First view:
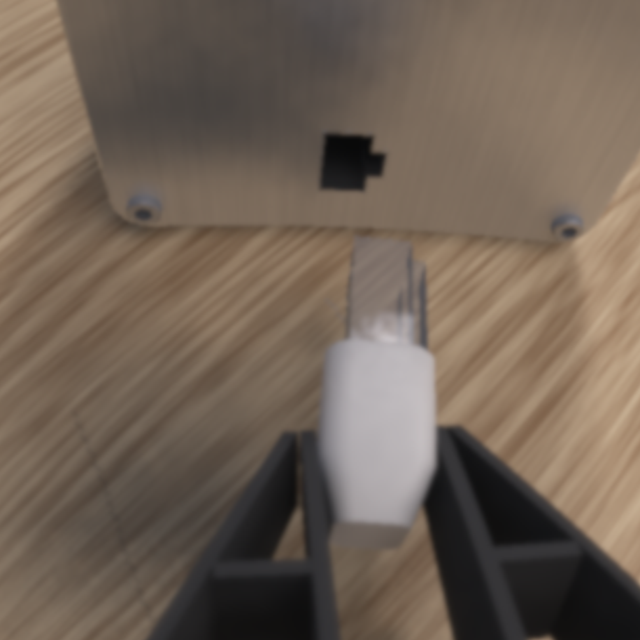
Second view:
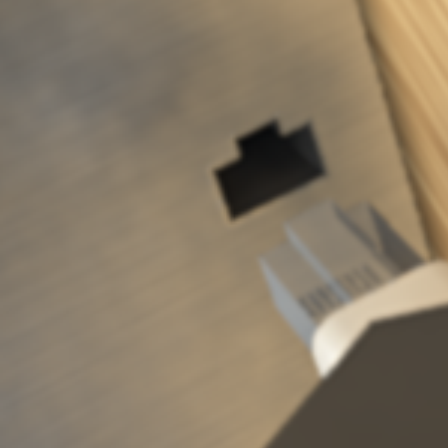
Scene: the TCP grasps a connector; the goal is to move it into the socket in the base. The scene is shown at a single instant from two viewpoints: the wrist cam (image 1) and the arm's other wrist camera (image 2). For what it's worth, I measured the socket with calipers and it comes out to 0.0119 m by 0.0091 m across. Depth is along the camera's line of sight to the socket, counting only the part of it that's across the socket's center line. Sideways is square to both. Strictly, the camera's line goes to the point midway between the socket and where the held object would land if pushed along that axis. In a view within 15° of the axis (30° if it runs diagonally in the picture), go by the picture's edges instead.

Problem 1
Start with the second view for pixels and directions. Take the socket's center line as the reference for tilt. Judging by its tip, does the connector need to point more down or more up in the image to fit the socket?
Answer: down
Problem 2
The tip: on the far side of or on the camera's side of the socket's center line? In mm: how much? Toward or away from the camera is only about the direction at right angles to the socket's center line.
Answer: Camera's side, 4.0 mm
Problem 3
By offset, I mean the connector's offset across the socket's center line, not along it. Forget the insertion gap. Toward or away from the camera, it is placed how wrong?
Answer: Too much toward the camera
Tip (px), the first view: (377, 268)
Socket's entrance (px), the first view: (345, 163)
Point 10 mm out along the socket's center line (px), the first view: (349, 214)
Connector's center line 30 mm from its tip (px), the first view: (370, 504)
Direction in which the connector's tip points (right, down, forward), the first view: [0.08, -0.93, 0.36]
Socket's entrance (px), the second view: (270, 172)
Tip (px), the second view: (320, 253)
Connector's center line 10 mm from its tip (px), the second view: (367, 305)
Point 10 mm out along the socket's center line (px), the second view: (310, 207)
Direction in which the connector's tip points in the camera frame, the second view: [-0.48, -0.40, 0.78]
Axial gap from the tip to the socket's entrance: 22.2 mm
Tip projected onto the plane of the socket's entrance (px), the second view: (229, 169)
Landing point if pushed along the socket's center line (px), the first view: (366, 144)
